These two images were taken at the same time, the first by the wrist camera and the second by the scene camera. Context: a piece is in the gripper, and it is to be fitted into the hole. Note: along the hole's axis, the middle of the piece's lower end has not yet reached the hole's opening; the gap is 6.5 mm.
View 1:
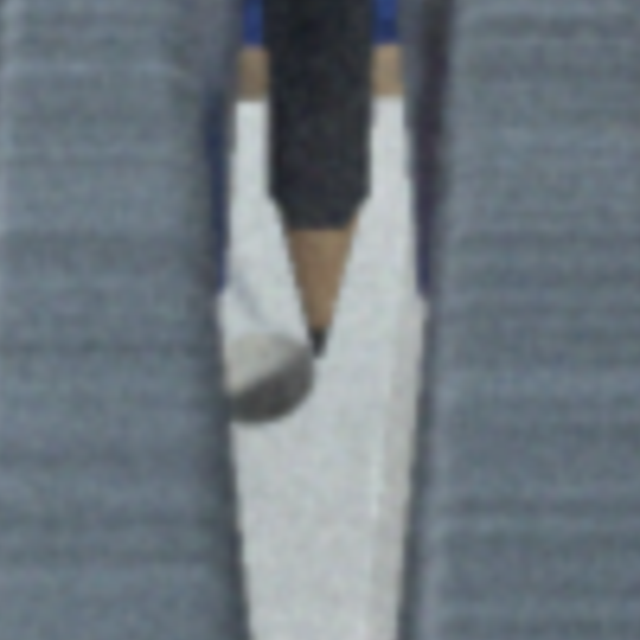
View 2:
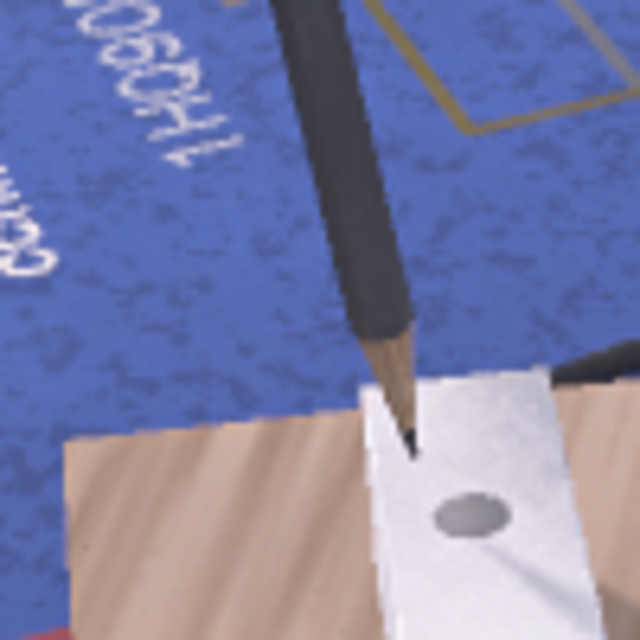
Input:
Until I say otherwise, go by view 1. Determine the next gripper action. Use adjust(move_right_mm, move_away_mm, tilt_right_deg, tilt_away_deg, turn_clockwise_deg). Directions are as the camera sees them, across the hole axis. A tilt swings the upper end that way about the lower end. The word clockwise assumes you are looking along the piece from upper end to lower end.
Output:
adjust(-4.8, 4.9, -6, 5, 0)
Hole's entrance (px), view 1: (258, 377)
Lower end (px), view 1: (318, 354)
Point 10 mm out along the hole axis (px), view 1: (241, 286)
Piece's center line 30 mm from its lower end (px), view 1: (319, 76)
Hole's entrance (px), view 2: (472, 516)
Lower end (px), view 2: (414, 458)
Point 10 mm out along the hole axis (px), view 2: (467, 444)
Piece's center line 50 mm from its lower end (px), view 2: (323, 79)
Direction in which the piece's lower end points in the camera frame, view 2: [0.19, 0.86, 0.48]
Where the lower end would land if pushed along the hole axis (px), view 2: (418, 504)
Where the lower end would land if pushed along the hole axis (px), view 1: (328, 414)
